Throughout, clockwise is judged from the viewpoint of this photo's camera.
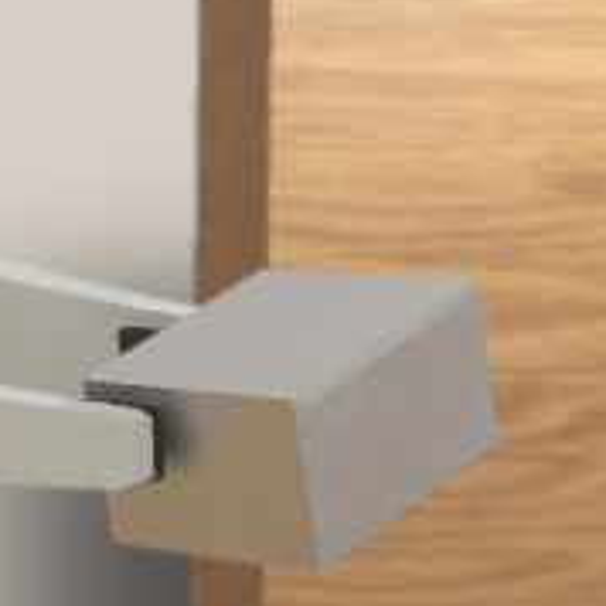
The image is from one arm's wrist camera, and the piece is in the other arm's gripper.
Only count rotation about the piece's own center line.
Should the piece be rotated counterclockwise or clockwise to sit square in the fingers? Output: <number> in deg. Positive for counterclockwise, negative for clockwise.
-12.1
